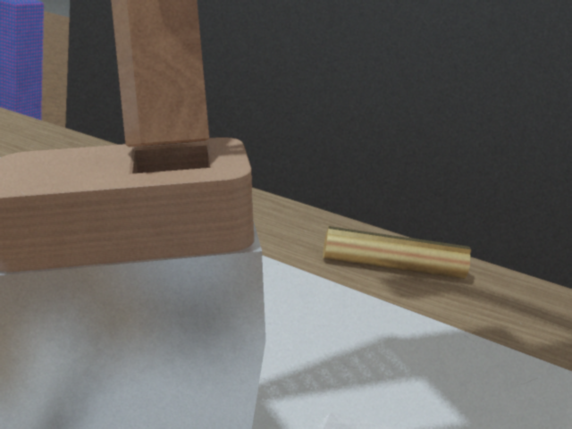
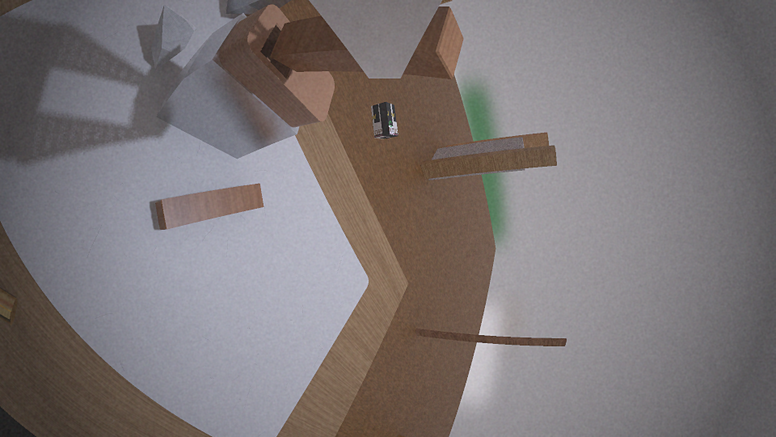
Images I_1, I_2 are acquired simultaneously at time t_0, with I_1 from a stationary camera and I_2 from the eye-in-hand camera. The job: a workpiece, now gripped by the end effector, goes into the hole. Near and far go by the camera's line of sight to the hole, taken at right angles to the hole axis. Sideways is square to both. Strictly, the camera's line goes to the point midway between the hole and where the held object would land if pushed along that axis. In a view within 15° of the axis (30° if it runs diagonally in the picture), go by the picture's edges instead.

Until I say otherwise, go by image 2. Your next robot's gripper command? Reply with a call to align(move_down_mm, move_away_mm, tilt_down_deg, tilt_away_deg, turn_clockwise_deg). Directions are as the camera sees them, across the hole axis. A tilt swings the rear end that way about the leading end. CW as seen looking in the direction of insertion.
align(-0.4, -1.7, -9, 16, 16)

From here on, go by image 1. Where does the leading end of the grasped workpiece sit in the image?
(166, 144)

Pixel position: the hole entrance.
(171, 157)

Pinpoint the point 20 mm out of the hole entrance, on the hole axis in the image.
(166, 108)

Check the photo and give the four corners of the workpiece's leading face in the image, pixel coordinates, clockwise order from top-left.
(128, 147), (142, 145), (206, 140), (188, 142)

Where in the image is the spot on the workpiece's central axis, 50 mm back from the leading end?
(154, 14)

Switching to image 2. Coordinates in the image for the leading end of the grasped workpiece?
(289, 48)

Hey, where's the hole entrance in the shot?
(281, 50)

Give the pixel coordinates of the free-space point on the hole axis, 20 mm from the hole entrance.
(304, 41)

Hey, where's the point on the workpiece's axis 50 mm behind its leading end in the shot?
(345, 42)

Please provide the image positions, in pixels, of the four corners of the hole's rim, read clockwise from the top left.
(276, 24), (299, 51), (287, 78), (261, 51)

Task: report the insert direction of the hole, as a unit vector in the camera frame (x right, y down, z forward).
[-0.93, 0.00, 0.36]

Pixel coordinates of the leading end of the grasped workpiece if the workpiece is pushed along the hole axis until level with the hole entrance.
(283, 50)

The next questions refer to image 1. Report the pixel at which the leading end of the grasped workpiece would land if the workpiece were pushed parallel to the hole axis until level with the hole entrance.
(168, 158)
